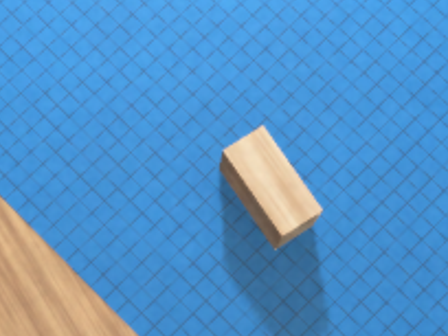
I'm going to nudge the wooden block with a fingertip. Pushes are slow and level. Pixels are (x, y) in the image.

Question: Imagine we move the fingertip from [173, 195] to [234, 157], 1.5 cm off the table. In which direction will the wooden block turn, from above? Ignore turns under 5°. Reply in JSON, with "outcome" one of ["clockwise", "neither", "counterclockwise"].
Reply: {"outcome": "clockwise"}
